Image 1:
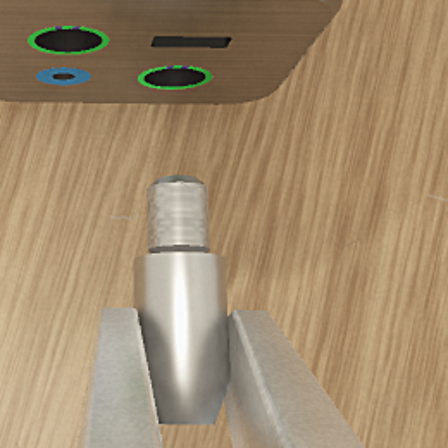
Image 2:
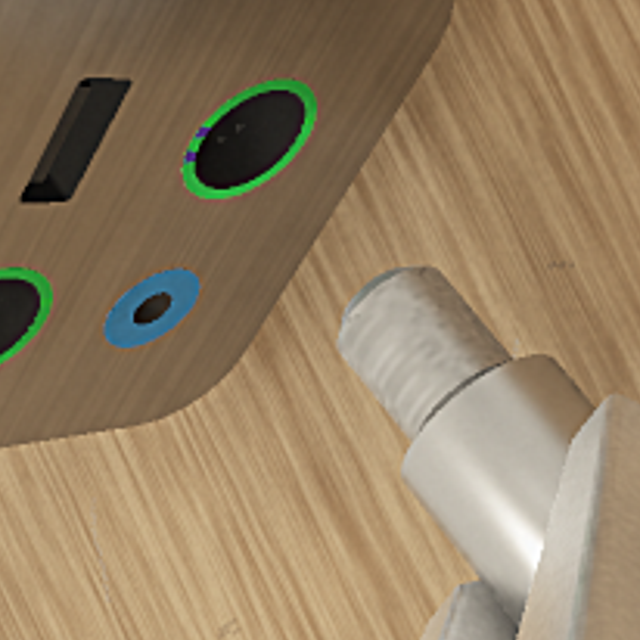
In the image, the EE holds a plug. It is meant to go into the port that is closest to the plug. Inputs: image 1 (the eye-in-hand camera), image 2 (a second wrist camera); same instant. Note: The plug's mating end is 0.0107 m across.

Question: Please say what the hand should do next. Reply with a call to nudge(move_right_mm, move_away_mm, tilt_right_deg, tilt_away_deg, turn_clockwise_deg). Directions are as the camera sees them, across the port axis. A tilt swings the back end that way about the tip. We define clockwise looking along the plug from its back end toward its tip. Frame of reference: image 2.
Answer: nudge(0.0, 0.0, 0, 0, 0)
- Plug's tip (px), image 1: (176, 179)
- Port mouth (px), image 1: (174, 77)
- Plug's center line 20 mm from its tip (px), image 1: (180, 293)
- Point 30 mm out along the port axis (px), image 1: (178, 242)
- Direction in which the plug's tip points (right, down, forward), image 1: [0.01, -0.97, 0.24]
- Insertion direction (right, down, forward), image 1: [0.02, -0.97, 0.24]
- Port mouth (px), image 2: (250, 140)
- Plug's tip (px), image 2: (379, 299)
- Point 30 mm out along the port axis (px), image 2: (460, 398)
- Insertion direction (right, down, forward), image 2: [-0.61, -0.75, 0.24]
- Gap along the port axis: 18.8 mm
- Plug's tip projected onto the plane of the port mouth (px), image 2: (250, 140)
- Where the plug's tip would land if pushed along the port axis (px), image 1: (174, 77)
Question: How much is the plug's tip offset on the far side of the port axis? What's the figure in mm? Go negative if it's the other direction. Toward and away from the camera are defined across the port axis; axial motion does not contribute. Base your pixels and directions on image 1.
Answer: 0.0
